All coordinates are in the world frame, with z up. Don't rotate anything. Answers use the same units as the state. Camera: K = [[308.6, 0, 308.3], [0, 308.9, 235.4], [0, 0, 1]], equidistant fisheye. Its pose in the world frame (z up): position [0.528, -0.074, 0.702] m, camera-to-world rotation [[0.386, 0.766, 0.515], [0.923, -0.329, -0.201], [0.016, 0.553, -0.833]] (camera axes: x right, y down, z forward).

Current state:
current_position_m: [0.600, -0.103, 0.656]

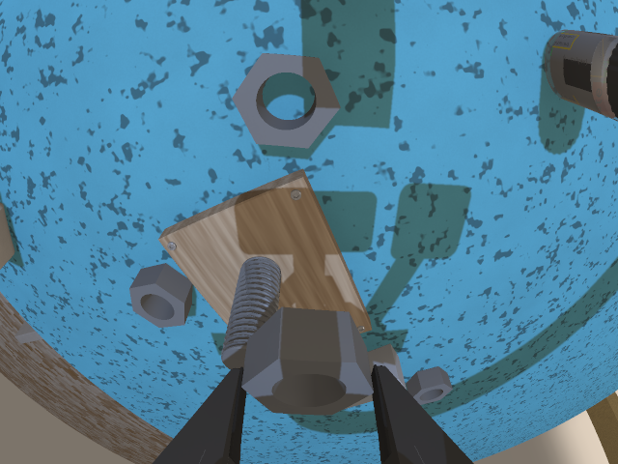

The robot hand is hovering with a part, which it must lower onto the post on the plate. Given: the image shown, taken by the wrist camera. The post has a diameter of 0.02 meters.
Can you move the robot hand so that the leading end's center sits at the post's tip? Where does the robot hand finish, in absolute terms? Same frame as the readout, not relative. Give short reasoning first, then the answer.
Now at [0.600, -0.103, 0.656]
Move by [0.007, -0.026, -0.003]
x: 0.600 + 0.007 = 0.607
y: -0.103 - 0.026 = -0.129
z: 0.656 - 0.003 = 0.653
Answer: [0.607, -0.129, 0.653]
